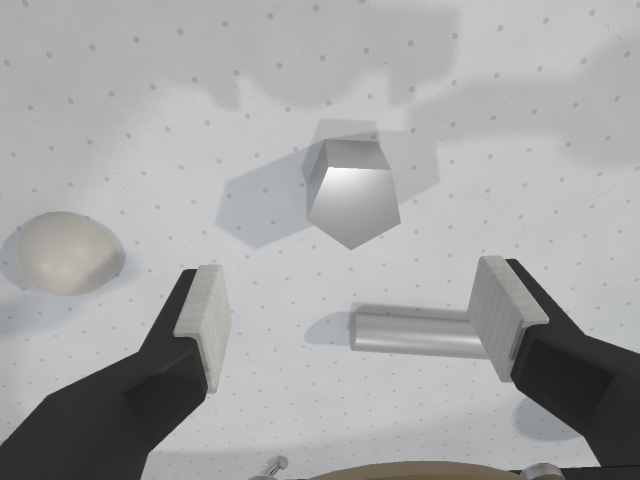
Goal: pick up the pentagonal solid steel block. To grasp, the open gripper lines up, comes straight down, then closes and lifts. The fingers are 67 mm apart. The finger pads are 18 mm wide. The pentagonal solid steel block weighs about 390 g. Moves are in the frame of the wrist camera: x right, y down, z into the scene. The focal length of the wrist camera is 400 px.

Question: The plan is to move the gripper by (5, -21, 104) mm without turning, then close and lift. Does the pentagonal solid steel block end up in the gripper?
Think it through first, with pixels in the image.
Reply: Open fingertips: (283, 228) and (408, 224)
Their height above the table: 15 mm
Way in: clear.
The fingers overlap it by 24 mm from their tips.
They only catch its edge, so the first finger pushes it aside.
Answer: No.

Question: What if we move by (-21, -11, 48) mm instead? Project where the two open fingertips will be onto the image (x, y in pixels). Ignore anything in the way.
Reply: (203, 248) and (373, 243)

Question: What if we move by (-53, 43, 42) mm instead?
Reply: (113, 393) and (290, 387)
